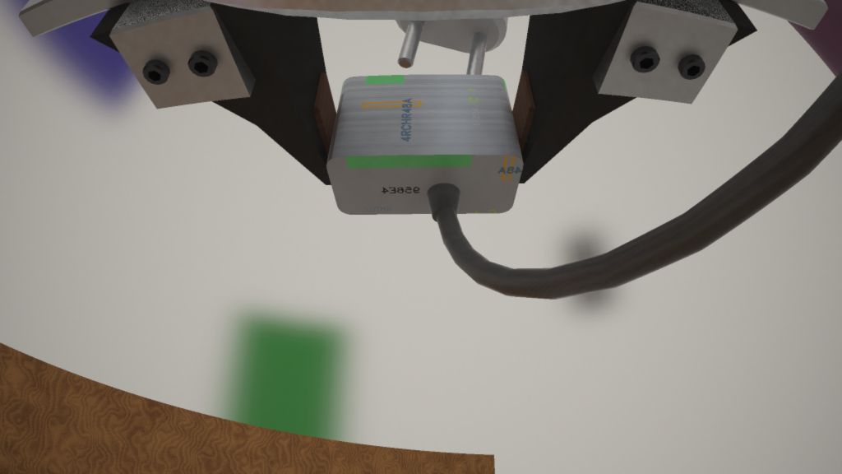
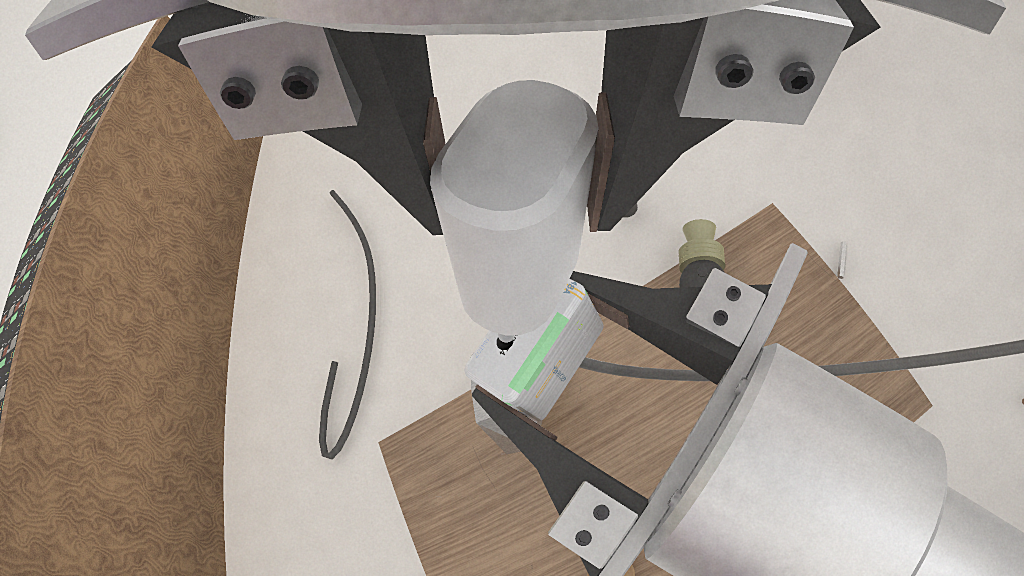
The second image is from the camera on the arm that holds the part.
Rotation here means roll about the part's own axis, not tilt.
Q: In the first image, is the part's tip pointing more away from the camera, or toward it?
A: Toward

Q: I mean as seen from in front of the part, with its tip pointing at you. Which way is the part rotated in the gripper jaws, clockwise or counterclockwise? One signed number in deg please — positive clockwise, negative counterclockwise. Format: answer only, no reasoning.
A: -26.4
